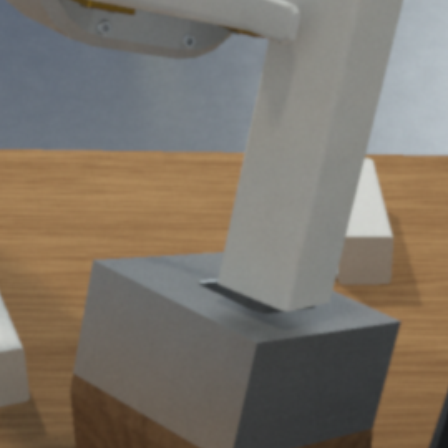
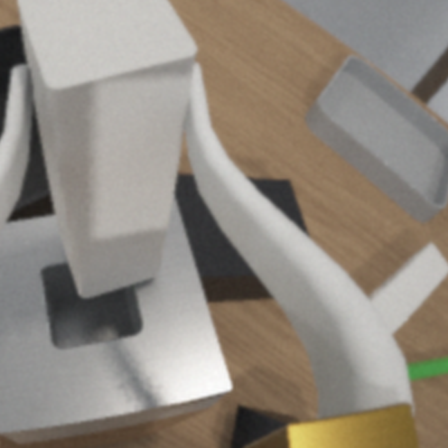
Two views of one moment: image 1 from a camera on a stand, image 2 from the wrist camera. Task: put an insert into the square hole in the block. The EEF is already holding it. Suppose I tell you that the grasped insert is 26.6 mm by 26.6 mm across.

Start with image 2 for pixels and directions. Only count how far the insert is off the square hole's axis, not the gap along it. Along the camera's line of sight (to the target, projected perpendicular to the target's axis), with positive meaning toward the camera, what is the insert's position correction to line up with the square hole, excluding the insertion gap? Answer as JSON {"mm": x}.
{"mm": 14}

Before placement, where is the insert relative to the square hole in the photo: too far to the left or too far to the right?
It's too far to the right.

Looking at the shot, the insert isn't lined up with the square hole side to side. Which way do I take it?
Left

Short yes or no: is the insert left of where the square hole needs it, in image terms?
No

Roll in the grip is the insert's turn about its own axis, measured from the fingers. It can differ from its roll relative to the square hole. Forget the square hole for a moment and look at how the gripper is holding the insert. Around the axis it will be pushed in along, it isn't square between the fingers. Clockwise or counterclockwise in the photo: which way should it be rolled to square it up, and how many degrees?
clockwise, 17 degrees

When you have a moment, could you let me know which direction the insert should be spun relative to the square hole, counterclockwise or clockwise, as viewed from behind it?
Clockwise

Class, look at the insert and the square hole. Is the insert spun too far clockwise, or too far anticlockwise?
anticlockwise

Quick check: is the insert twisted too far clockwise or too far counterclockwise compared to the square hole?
counterclockwise
